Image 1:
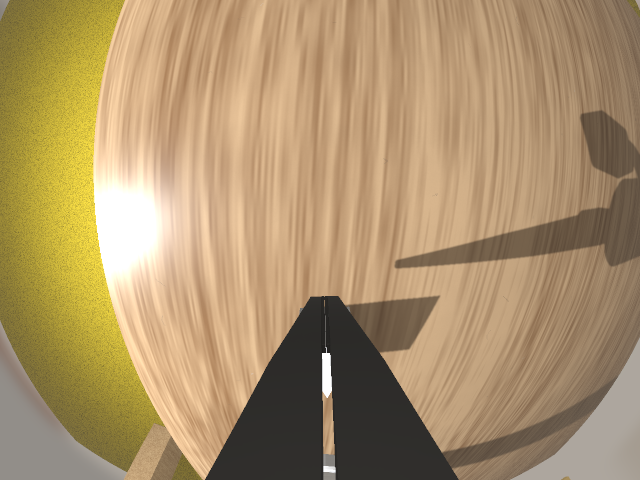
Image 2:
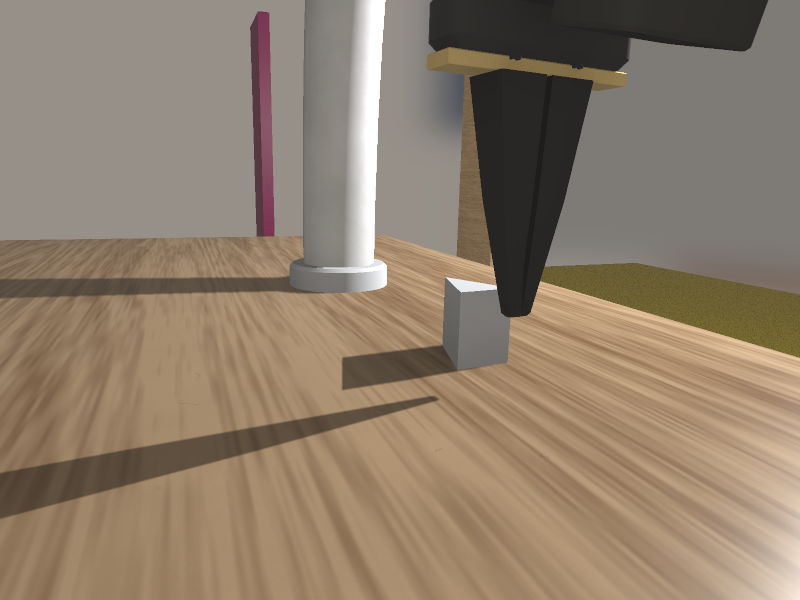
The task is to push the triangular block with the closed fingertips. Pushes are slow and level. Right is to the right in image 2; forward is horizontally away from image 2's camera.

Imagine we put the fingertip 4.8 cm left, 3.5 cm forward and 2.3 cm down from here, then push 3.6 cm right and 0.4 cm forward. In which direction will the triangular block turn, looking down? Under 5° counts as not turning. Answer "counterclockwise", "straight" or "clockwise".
clockwise
